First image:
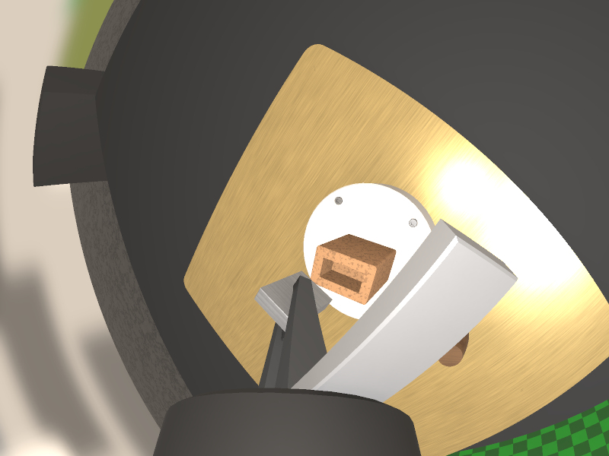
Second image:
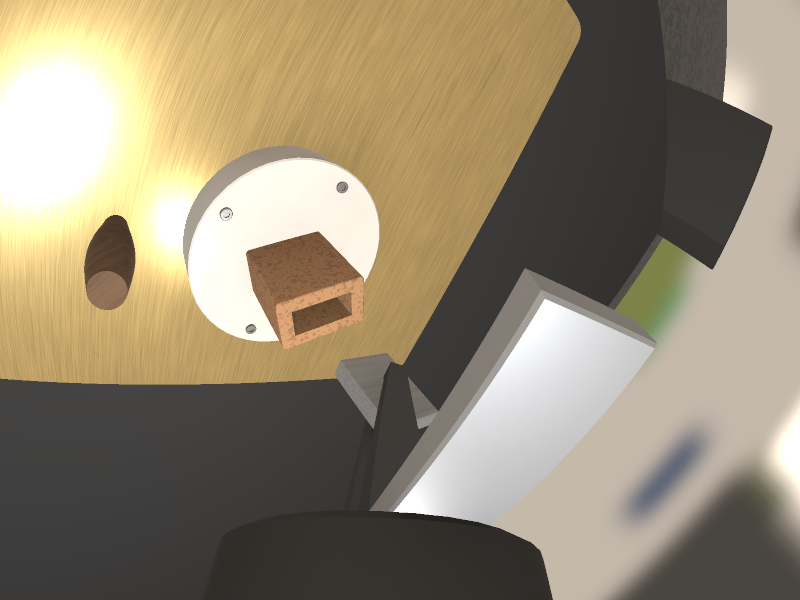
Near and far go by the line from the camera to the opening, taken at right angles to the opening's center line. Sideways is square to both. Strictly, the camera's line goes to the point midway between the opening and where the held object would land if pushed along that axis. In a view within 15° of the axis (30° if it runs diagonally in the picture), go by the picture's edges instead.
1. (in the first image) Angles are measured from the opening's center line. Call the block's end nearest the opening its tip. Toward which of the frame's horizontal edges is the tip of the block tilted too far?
Toward the bottom edge
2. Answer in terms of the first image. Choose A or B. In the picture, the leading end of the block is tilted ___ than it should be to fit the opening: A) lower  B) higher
A
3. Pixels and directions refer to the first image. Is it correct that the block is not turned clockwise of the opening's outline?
No
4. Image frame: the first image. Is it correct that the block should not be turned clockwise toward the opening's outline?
Yes
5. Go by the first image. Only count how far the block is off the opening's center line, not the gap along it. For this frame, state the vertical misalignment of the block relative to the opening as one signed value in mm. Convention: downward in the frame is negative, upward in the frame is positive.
+1.2 mm
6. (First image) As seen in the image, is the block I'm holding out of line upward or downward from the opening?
upward
